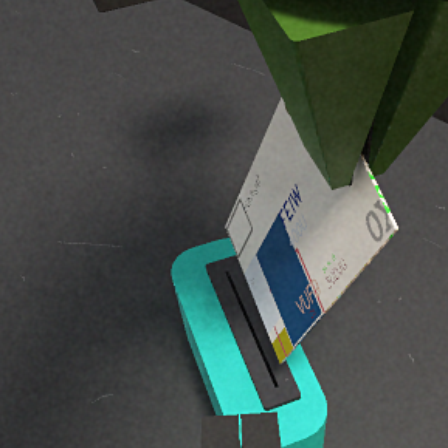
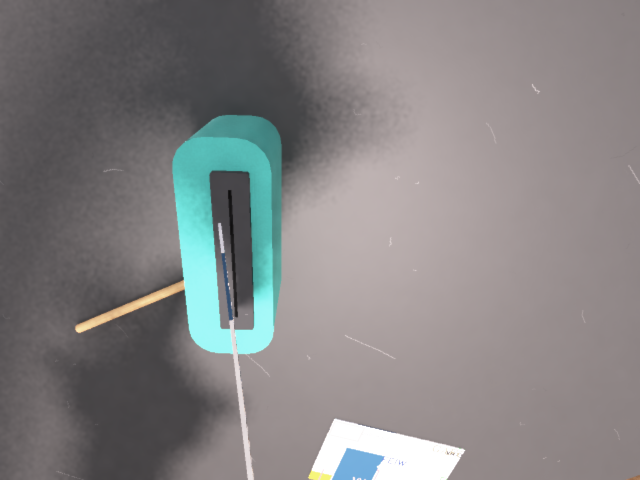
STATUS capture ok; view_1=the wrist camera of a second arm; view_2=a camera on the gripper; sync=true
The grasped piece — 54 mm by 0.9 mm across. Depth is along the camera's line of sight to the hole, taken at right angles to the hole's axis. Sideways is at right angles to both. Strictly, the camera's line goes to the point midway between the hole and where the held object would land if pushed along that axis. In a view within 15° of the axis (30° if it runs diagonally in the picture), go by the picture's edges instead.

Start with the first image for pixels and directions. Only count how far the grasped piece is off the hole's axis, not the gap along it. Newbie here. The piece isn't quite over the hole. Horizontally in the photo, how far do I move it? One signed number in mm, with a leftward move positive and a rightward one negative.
+2 mm
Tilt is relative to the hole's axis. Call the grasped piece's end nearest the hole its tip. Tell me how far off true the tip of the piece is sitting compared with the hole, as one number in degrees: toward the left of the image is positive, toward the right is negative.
17°
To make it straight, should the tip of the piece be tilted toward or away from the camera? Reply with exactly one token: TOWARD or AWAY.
TOWARD
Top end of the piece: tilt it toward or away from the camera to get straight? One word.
away
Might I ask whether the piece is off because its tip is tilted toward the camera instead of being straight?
No
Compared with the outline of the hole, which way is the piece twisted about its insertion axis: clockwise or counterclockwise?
It's twisted counterclockwise.
